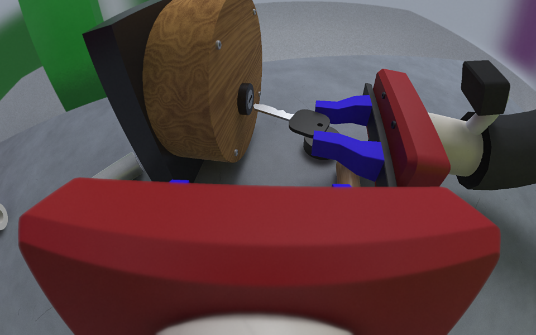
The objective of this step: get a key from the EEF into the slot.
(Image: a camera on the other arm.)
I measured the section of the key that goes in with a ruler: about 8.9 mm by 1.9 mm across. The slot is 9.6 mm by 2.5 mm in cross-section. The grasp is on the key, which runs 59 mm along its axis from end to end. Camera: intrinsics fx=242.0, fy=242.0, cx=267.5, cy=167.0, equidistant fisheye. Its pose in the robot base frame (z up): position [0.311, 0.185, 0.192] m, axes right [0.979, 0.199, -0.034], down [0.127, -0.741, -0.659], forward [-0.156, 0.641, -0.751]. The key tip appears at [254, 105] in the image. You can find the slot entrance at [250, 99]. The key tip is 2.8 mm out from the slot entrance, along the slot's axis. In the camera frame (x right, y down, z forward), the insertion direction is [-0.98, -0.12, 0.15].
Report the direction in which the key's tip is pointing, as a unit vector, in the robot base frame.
[-0.94, 0.33, 0.00]
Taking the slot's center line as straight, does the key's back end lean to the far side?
No
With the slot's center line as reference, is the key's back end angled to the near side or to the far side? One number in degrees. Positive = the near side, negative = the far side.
17
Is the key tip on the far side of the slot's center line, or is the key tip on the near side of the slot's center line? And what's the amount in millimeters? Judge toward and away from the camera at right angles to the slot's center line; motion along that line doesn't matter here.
Hard to tell from this view: somewhere between 4.0 mm to the near side and 9.0 mm to the far side. A closer look or another angle would help.
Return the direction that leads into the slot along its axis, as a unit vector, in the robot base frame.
[-1.00, -0.01, 0.00]
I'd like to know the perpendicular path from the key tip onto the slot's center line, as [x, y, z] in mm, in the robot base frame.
[0.0, -0.1, 5.5]
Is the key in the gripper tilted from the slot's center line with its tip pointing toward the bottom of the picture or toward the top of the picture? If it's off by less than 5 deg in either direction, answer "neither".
Up
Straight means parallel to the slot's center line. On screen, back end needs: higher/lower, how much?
Higher, 11°
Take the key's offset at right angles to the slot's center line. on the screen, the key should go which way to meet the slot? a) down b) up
b
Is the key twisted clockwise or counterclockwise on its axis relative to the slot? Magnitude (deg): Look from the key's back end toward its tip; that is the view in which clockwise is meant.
Can't tell exactly from this view: probably between 6 deg clockwise and 34 deg counterclockwise. I'd look again from closer, or from another side.
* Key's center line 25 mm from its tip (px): [283, 114]
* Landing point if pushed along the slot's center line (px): [250, 105]
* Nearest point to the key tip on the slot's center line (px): [253, 99]
